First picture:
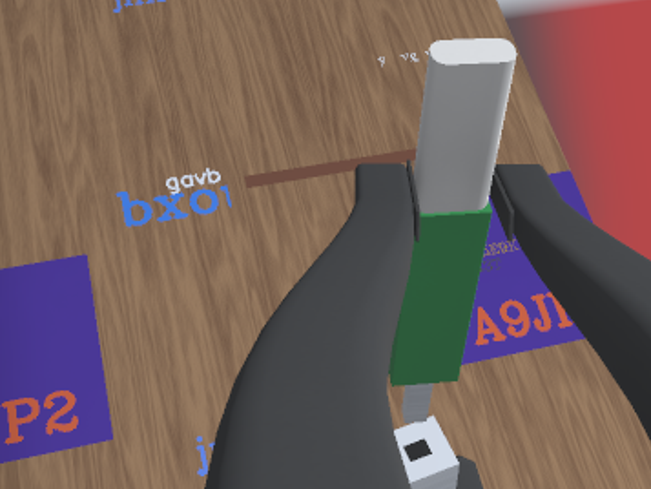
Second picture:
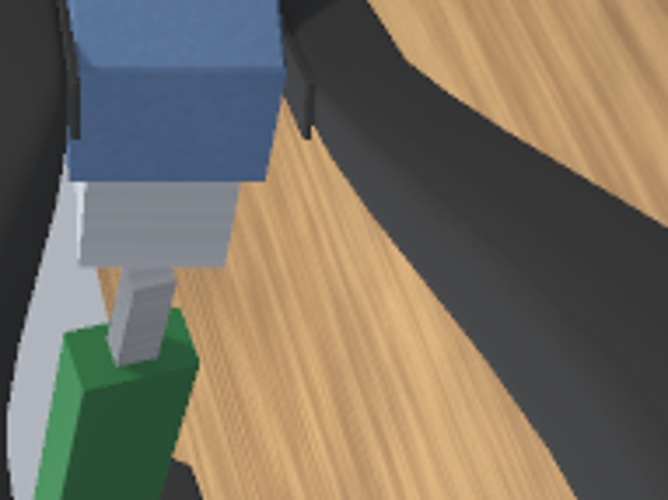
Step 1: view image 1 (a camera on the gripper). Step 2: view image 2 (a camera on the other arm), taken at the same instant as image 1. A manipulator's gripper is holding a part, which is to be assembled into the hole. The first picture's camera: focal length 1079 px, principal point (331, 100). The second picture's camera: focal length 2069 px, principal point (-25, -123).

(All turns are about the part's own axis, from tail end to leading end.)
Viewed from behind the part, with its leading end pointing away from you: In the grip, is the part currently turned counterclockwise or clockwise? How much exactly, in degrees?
8° counterclockwise
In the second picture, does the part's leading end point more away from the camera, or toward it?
toward
